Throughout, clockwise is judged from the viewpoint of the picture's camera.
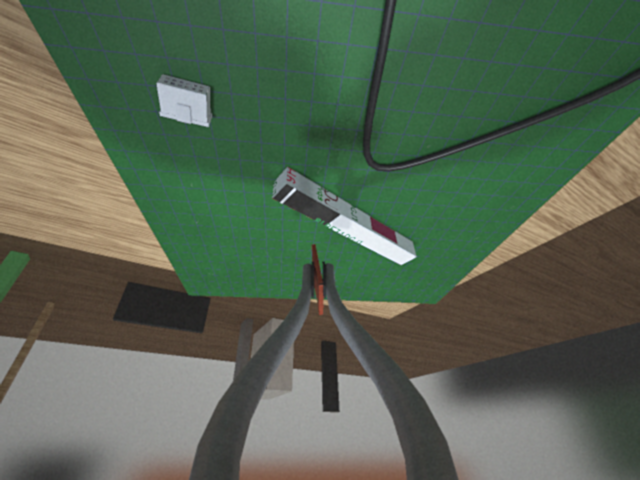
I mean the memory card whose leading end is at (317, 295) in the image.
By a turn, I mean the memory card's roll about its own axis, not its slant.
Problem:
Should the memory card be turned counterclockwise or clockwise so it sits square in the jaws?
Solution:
Clockwise
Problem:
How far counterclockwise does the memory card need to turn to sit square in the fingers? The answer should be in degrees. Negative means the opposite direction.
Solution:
-8
